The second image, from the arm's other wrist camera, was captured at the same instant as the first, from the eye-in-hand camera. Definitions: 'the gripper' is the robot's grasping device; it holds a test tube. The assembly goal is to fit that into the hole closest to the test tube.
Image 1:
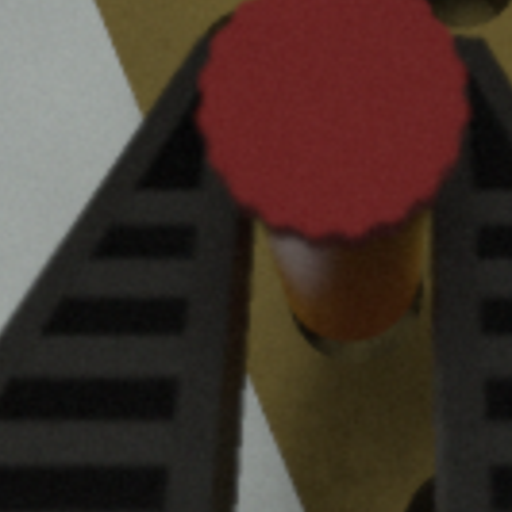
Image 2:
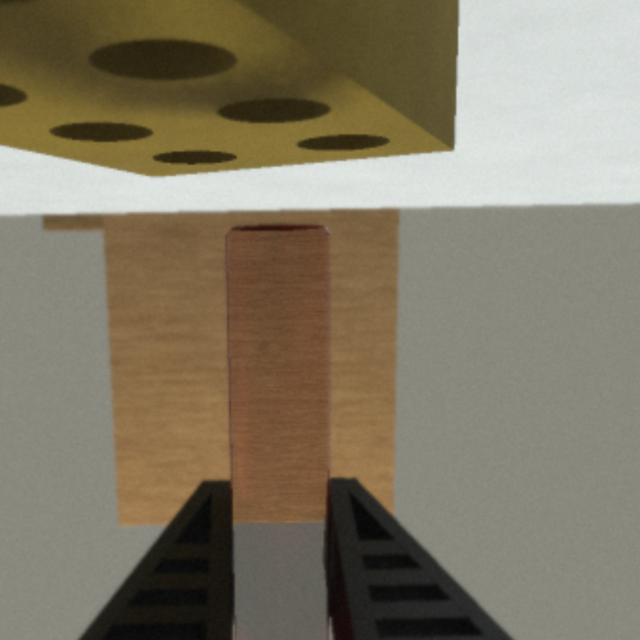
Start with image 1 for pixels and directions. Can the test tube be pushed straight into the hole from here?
Yes. It's lined up and straight, so guide it straight in.
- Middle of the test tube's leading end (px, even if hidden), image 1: [350, 267]
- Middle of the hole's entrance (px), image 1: [355, 289]
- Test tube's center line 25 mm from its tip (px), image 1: [346, 226]
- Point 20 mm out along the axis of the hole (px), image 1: [352, 261]
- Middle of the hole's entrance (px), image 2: [273, 111]
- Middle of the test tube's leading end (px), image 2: [277, 227]
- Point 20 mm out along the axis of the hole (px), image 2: [275, 256]
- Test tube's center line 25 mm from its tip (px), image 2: [279, 397]
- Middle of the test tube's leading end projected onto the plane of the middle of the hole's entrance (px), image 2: [276, 111]
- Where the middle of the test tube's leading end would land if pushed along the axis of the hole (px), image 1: [352, 289]
